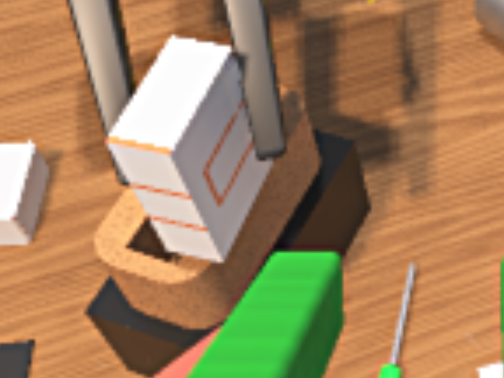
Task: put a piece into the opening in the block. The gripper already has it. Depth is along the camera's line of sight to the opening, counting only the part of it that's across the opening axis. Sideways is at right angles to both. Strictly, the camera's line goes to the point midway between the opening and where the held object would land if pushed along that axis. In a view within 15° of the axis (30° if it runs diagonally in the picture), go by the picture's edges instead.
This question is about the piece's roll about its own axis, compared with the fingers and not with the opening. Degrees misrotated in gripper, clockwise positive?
+29°
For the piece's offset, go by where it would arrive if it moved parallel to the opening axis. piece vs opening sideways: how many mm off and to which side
8.9 mm, right
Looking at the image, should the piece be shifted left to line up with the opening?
Yes
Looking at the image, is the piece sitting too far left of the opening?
No
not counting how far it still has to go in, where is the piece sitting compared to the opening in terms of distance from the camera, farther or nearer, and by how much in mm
nearer, 12.5 mm
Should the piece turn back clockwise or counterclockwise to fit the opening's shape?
clockwise
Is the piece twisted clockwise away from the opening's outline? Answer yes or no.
No
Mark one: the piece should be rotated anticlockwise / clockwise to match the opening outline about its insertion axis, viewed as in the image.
clockwise
